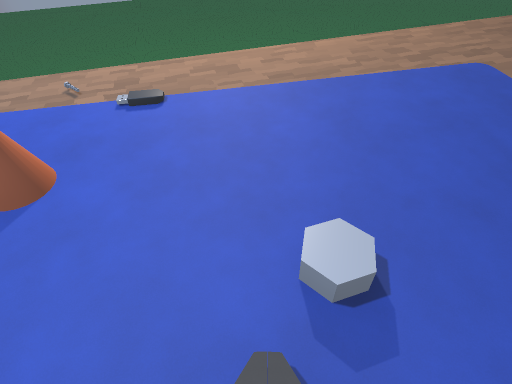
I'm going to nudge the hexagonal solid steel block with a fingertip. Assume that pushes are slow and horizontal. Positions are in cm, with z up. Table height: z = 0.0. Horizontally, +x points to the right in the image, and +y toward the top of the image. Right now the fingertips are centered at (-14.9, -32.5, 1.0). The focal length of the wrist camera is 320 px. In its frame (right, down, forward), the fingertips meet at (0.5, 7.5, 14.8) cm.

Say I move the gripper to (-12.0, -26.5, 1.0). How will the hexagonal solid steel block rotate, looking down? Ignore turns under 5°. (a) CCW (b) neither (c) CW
c
